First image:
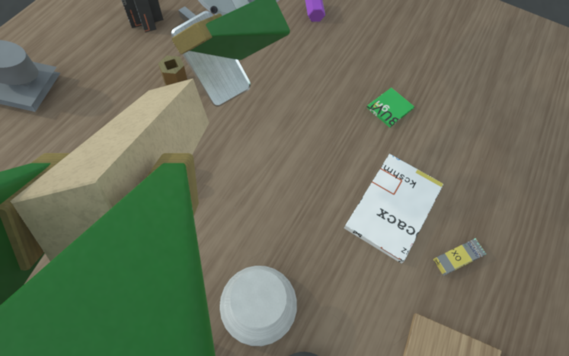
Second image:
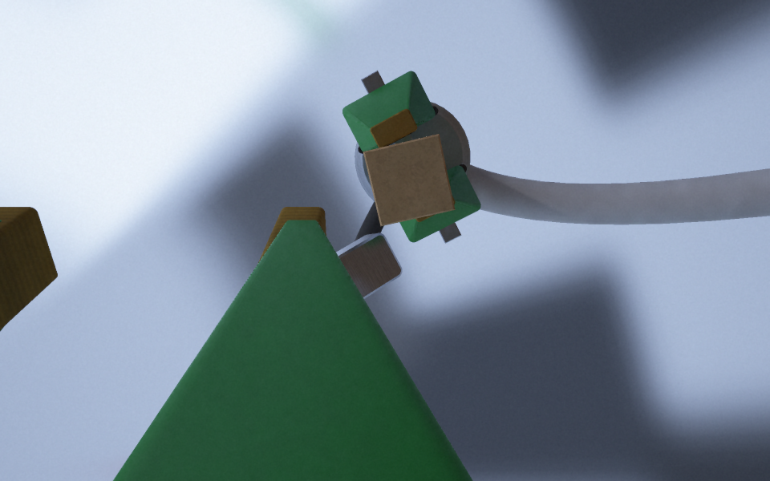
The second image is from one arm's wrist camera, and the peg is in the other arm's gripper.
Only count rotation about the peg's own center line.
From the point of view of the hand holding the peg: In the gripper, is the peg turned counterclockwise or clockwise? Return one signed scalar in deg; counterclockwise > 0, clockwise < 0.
15

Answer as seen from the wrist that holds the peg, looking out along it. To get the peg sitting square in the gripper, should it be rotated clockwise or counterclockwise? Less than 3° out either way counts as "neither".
clockwise

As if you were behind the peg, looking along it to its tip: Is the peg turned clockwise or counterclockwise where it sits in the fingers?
counterclockwise

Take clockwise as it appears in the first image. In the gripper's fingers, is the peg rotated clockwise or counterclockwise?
counterclockwise
